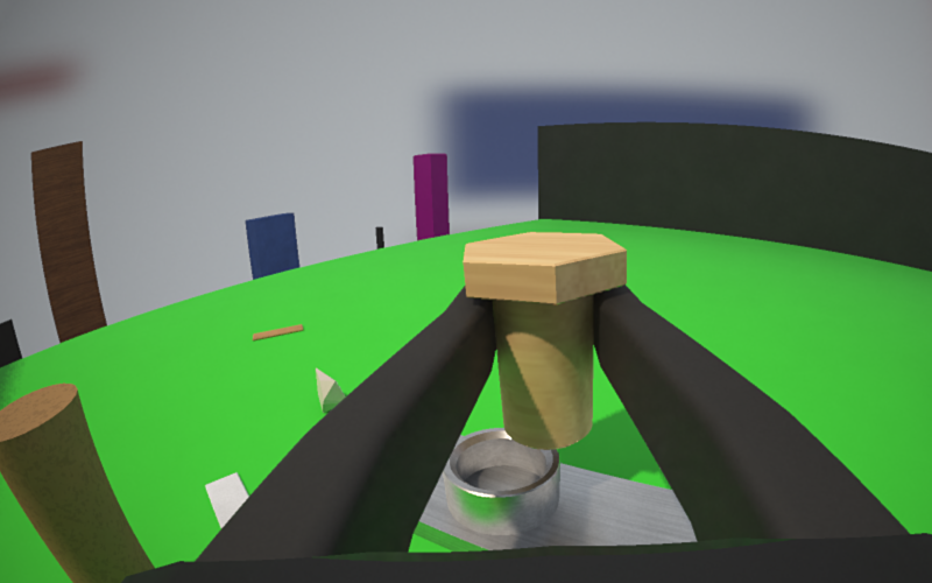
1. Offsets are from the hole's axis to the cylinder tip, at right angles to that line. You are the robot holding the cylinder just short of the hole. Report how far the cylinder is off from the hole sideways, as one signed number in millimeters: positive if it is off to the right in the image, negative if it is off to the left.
+16 mm
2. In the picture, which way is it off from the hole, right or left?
right
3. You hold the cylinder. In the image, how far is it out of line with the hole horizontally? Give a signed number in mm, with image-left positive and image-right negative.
-16 mm
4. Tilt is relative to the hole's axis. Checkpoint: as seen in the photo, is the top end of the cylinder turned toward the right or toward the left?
left
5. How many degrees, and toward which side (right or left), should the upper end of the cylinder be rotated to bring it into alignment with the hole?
3° to the right
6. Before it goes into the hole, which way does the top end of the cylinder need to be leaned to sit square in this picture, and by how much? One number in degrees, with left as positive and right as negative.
-3°
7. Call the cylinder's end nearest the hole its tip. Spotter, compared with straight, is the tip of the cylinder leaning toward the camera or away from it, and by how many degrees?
Away from the camera, 2°
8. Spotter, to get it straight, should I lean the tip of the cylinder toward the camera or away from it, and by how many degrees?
Toward the camera, 2°
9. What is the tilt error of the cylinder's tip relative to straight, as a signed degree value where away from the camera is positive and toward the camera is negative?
+2°
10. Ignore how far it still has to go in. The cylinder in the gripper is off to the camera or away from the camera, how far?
Away from the camera, 7 mm.
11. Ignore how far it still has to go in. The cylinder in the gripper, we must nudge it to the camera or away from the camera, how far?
To the camera, 7 mm.
